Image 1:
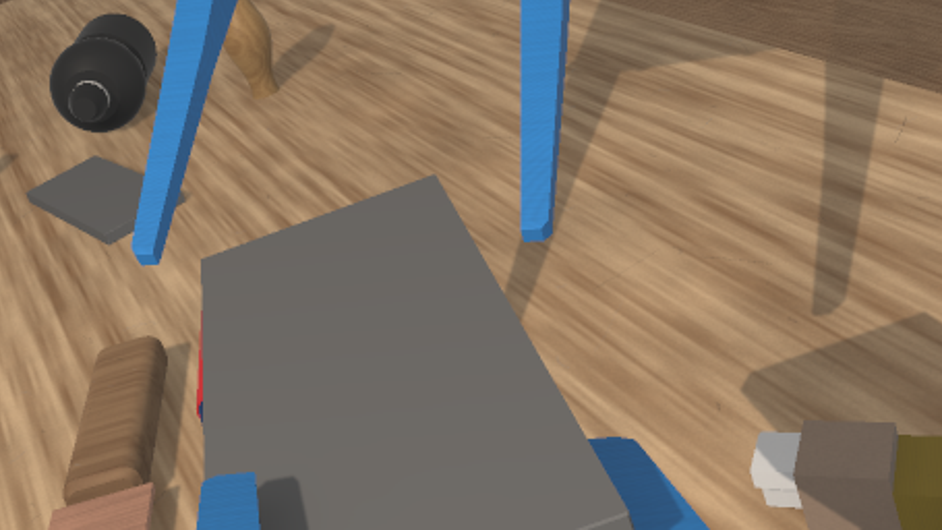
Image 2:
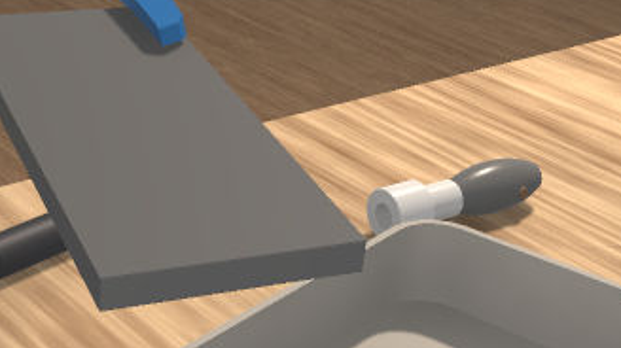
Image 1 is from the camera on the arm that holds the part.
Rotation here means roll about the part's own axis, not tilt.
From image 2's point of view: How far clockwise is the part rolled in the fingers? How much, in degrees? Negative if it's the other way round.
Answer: +15.2
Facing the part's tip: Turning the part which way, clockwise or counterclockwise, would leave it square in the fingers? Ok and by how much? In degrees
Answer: 15.2° counterclockwise
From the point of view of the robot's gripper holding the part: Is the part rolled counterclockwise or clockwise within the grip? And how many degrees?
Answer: 15.2° counterclockwise
